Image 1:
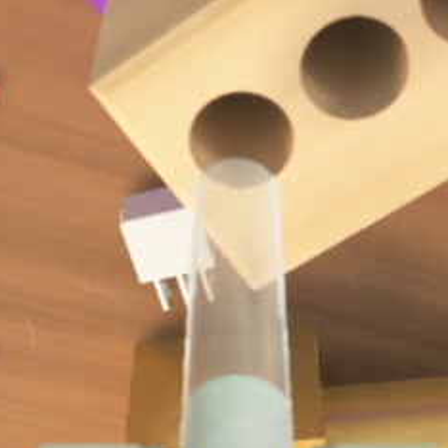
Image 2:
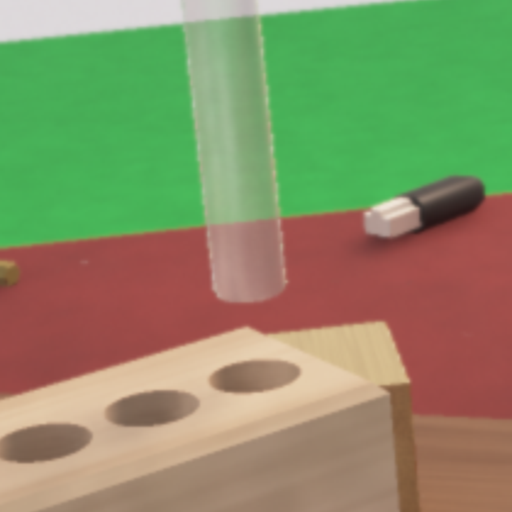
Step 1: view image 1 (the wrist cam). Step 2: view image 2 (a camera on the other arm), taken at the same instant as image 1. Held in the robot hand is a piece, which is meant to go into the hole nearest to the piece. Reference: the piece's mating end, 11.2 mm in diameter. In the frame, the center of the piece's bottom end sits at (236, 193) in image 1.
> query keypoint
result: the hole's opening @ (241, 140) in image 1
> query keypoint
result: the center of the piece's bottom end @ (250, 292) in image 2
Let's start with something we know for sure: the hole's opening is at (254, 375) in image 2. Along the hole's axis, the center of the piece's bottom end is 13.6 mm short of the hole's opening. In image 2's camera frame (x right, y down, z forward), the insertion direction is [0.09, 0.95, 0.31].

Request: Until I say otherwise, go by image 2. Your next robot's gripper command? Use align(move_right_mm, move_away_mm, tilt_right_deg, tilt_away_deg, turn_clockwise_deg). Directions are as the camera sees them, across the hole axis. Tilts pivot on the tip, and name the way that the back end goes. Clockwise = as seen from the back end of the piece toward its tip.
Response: align(-0.7, -0.6, 0, 0, 0)
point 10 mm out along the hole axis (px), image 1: (241, 175)
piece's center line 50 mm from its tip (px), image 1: (236, 438)
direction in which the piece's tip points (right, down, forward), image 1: [0.00, -0.63, 0.78]
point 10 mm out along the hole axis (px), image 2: (248, 315)
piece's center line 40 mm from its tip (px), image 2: (223, 35)
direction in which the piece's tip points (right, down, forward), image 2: [0.09, 0.95, 0.31]
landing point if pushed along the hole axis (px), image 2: (259, 374)
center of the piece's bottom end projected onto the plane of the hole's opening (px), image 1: (236, 145)
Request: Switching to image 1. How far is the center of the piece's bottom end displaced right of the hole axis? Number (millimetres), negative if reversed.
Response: -0.7
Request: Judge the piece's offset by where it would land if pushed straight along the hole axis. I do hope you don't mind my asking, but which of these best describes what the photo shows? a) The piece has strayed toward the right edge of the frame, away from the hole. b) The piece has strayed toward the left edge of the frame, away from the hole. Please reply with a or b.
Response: b
